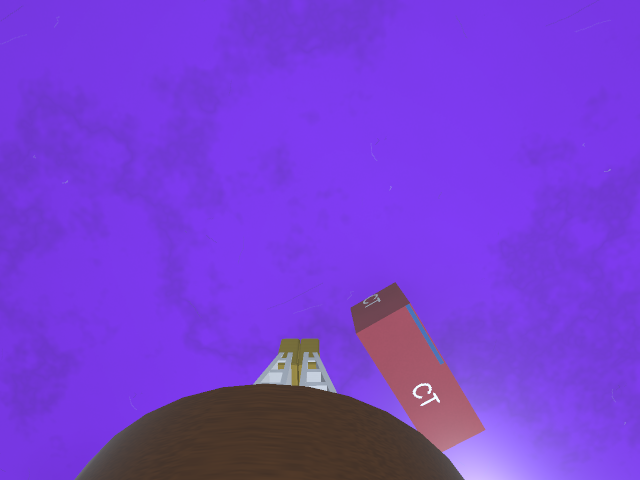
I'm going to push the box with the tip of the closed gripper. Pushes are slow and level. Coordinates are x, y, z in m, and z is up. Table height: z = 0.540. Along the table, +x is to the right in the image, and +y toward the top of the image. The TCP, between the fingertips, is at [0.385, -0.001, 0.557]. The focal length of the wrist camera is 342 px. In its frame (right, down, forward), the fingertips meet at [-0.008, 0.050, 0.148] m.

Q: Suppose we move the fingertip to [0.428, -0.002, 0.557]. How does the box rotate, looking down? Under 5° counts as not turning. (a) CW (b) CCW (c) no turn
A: a

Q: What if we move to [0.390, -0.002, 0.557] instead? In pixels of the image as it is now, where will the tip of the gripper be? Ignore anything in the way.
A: [312, 356]
